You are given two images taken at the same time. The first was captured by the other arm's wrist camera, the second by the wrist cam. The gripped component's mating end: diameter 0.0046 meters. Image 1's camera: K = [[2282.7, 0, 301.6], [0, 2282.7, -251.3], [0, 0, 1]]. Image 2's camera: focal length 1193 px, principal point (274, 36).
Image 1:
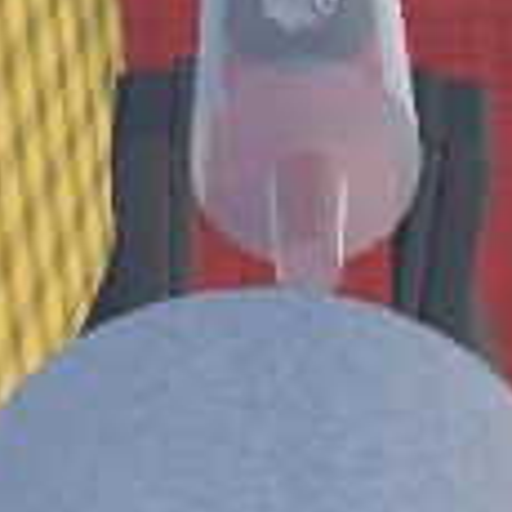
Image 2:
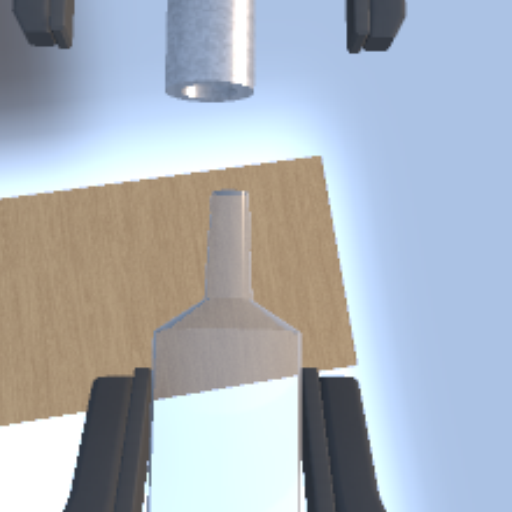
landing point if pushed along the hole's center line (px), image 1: (310, 368)
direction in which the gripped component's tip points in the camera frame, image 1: [0.01, 0.28, -0.96]
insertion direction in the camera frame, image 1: [0.00, 0.27, -0.96]

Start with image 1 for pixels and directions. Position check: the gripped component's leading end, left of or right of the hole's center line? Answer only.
right

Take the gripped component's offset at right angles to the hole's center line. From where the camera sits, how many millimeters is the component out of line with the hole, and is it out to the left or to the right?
2.2 mm, to the right
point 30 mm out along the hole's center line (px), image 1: (272, 117)
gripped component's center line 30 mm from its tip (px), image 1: (302, 50)
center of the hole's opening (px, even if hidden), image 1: (267, 371)
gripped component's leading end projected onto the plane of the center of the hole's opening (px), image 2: (231, 92)
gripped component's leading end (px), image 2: (230, 193)
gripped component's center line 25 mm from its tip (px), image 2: (224, 466)

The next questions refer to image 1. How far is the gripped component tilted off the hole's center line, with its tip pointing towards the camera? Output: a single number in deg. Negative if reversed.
0
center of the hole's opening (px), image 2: (209, 91)
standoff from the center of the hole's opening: 10.1 mm
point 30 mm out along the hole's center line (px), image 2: (204, 408)
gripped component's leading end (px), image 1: (309, 270)
